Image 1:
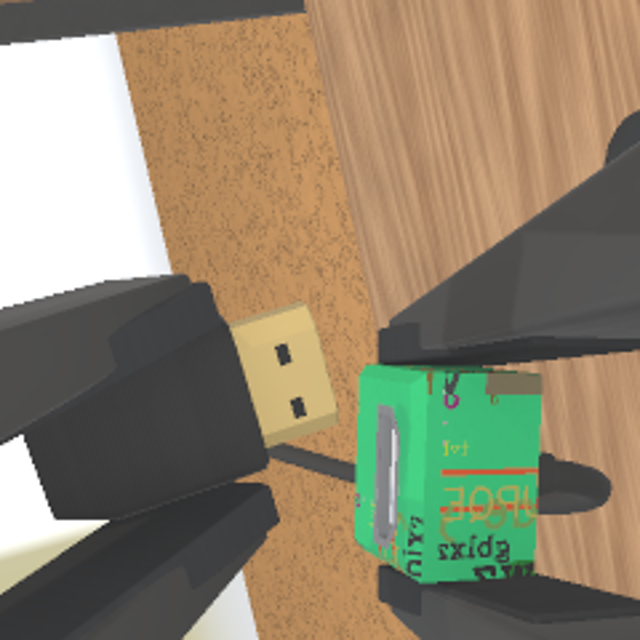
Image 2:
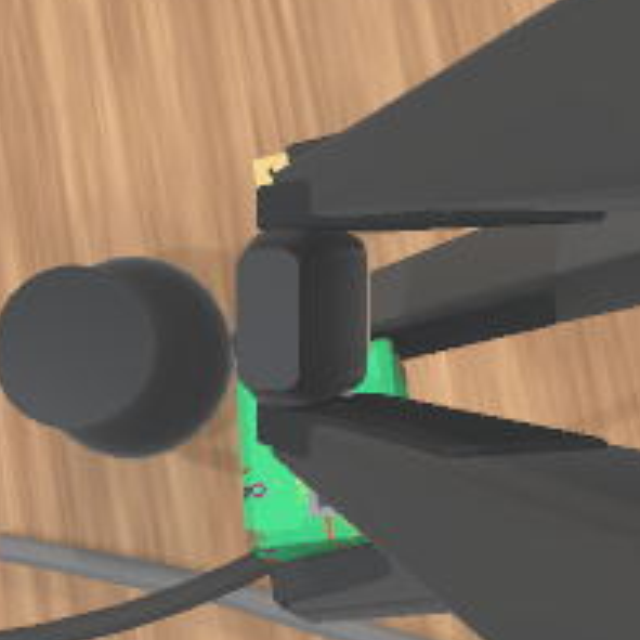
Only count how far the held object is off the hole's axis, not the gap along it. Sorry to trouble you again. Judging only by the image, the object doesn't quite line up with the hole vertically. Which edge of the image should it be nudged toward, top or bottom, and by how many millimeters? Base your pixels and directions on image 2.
Bottom, 14 mm
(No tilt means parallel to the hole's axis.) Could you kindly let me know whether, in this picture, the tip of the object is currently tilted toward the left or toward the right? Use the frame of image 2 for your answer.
The tip is tilted toward the right.
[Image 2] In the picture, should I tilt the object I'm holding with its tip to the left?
Yes
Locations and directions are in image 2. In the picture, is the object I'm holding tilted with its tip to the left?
No
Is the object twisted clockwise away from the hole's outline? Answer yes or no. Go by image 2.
Yes
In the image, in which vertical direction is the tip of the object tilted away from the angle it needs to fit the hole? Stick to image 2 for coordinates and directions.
Up
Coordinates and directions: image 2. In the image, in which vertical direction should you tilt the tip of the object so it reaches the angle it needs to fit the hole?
Down
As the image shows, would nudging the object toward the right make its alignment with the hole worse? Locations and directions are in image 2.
Yes
